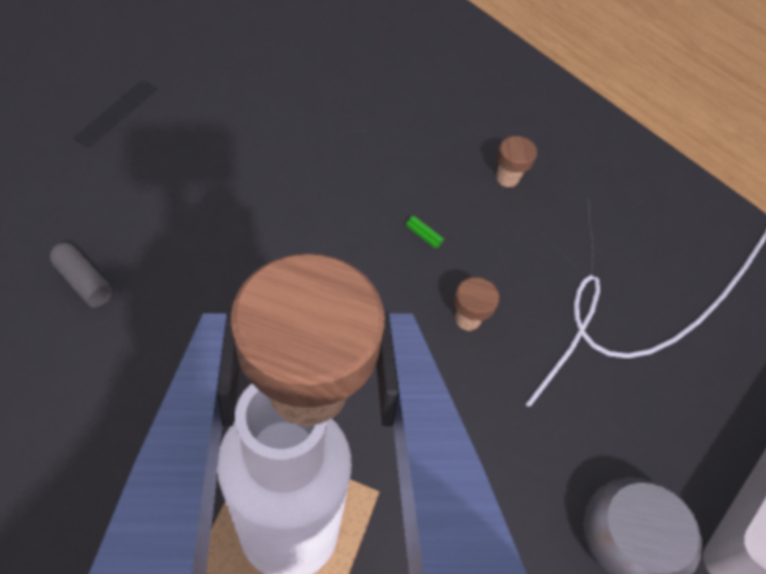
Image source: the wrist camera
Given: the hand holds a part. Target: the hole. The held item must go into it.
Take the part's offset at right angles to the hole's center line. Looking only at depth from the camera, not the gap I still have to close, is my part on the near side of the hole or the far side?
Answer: It's on the near side.
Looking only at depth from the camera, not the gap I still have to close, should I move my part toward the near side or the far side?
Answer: Toward the far side.
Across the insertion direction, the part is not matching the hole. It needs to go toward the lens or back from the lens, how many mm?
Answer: Back from the lens, 10.7 mm.
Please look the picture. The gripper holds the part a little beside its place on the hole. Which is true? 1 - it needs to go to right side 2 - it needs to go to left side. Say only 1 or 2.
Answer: 2
